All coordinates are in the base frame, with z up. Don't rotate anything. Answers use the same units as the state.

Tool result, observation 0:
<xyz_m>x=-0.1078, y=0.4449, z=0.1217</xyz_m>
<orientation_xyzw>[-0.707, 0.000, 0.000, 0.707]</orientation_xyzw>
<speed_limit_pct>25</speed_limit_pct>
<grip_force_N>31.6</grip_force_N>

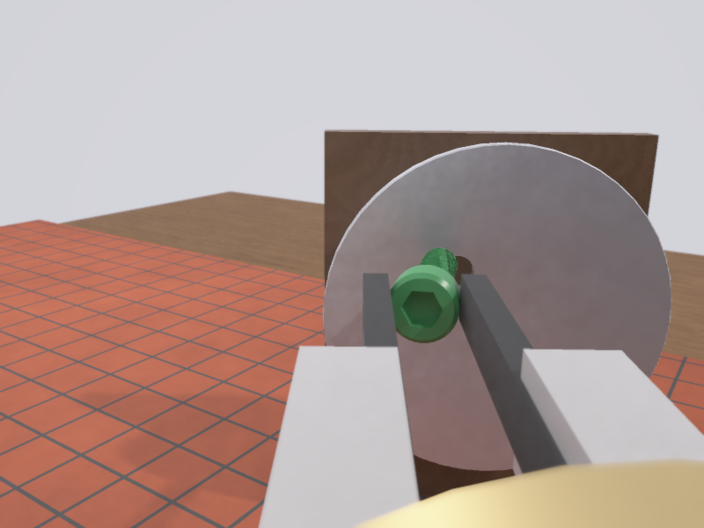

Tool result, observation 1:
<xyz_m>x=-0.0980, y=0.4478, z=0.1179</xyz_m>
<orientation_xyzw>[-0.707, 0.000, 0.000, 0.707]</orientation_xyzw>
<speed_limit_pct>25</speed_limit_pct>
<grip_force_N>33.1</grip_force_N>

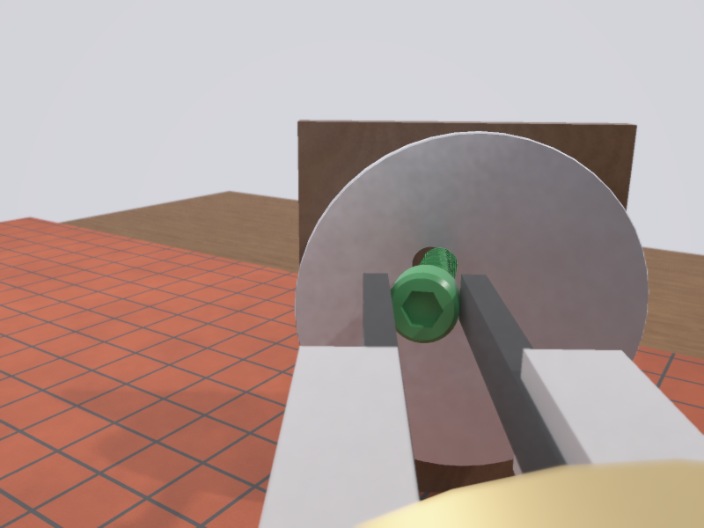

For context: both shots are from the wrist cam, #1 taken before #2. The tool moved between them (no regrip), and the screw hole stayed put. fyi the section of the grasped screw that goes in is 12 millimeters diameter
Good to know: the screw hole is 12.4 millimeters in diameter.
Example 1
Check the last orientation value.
[-0.707, 0.000, 0.000, 0.707]
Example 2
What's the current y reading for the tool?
0.4478
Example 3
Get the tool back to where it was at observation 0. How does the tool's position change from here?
x=-0.0098, y=-0.0029, z=0.0038
